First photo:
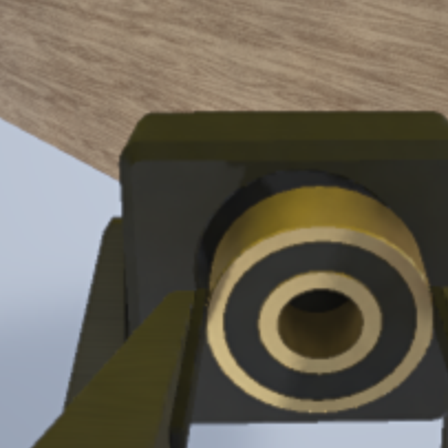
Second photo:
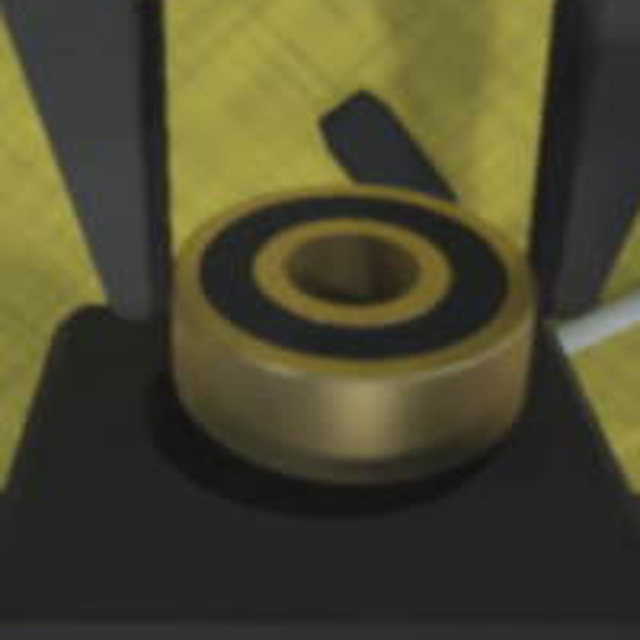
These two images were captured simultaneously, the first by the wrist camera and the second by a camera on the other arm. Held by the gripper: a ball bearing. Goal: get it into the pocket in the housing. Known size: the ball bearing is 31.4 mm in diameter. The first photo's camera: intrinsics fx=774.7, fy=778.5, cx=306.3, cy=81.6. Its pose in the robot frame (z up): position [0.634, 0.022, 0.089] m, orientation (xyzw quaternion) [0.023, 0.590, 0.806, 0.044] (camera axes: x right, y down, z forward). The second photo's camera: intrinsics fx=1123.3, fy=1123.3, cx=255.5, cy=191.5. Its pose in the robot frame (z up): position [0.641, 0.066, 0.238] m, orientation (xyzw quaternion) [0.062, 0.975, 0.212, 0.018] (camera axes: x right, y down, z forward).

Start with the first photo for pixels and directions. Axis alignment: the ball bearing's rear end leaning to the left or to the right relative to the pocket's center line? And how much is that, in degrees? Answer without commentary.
Left, 1°
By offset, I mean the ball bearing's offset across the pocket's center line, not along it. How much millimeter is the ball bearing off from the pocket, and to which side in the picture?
2.2 mm to the right
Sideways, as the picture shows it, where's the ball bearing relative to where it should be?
Too far right
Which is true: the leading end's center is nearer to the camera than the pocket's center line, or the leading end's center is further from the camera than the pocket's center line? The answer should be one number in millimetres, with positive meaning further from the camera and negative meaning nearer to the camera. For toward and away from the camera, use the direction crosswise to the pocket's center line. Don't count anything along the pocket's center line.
-0.3
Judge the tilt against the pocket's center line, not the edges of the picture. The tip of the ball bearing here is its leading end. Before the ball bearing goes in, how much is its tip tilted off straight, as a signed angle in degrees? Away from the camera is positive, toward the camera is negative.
-5°
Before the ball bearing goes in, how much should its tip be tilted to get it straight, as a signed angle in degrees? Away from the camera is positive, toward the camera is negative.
+5°
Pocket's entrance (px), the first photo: [302, 270]
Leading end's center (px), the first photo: [317, 280]
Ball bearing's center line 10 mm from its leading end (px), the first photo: [320, 324]
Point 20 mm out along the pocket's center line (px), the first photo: [306, 349]
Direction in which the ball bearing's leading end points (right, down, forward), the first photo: [-0.03, -0.37, 0.93]
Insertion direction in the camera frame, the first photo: [-0.03, -0.28, 0.96]
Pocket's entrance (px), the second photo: [323, 399]
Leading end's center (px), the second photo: [347, 362]
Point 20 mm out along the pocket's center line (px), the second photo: [328, 198]
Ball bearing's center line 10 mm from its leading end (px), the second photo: [352, 268]
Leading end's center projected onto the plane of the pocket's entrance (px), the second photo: [346, 396]
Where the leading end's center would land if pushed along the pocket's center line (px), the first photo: [316, 267]
